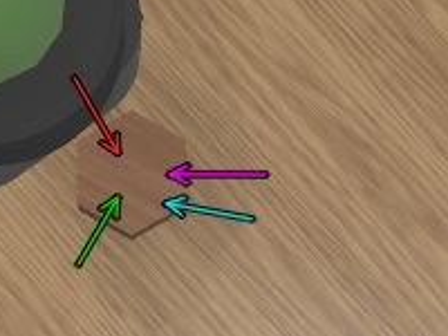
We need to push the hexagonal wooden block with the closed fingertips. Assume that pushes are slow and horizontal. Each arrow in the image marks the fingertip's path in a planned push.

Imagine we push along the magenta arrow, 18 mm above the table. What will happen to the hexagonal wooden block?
It slides along with almost no turn.

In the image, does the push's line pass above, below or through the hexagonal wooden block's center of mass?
Through it

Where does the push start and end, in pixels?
From (265, 174) to (169, 174)
